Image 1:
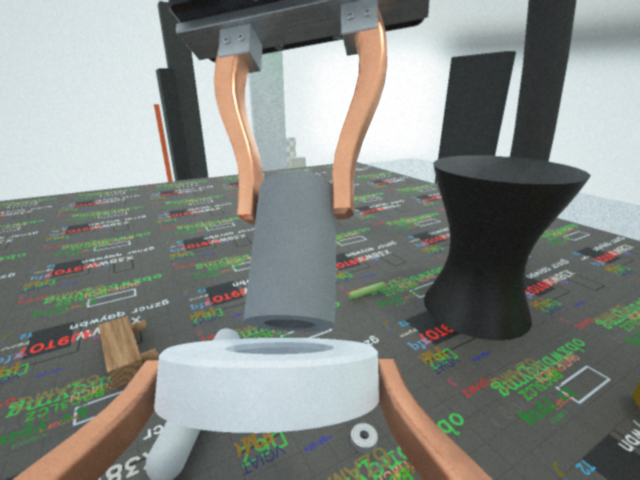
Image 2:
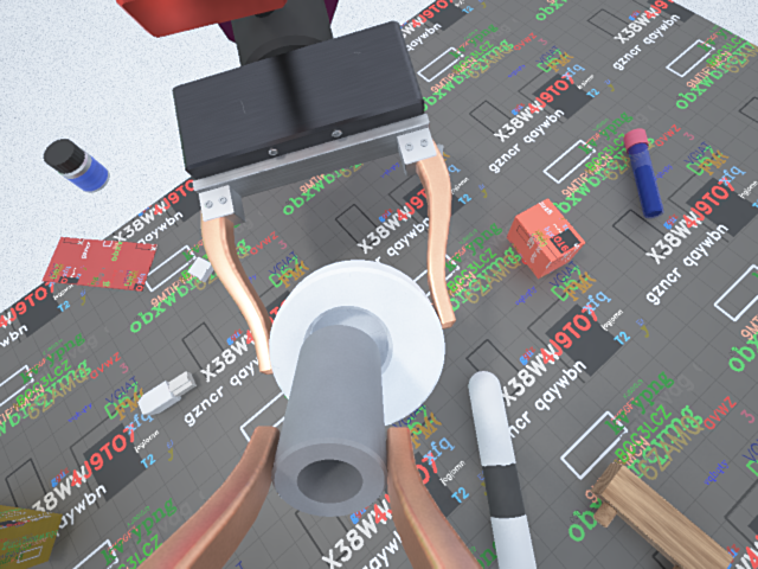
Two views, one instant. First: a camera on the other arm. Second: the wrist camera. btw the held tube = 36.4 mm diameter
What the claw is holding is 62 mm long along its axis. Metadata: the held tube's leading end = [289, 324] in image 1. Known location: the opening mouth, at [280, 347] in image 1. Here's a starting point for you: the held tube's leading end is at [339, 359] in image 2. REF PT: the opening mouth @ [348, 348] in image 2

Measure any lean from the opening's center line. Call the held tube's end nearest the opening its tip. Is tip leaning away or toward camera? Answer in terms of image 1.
toward
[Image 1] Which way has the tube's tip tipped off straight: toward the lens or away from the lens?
Toward the lens, by 12°.
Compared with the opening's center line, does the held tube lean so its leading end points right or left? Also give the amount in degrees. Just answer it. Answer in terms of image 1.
Left, 3°
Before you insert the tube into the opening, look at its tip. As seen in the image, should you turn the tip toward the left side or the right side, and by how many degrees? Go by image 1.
The right side, 3 degrees
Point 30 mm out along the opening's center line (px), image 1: [282, 271]
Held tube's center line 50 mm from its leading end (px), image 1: [296, 214]
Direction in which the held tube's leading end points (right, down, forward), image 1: [-0.03, 0.91, -0.41]
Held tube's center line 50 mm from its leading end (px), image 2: [332, 450]
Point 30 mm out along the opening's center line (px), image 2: [343, 379]
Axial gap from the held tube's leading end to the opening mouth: 8.8 mm
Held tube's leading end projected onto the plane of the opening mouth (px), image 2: [341, 351]
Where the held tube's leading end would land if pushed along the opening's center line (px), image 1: [289, 347]
